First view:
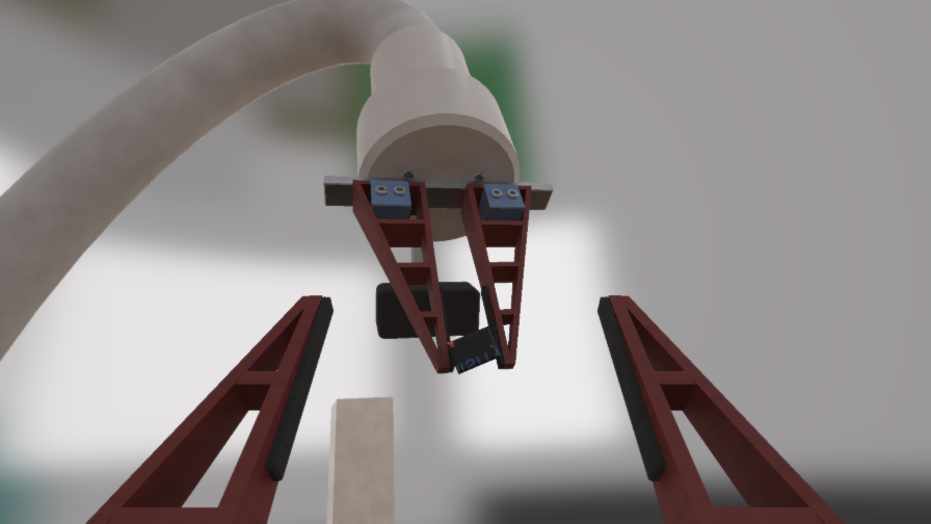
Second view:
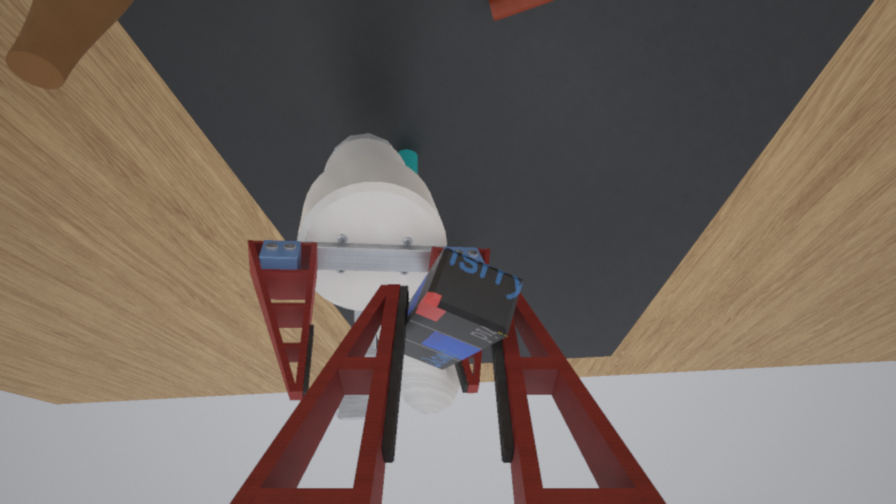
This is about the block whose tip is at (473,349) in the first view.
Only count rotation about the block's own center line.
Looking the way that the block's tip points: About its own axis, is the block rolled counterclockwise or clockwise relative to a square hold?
clockwise
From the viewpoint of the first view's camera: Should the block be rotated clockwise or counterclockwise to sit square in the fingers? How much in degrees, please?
19° clockwise
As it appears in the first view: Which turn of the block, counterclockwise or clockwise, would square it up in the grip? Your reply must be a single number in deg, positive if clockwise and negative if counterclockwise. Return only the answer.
+19
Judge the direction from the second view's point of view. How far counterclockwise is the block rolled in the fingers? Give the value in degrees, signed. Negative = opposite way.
-19
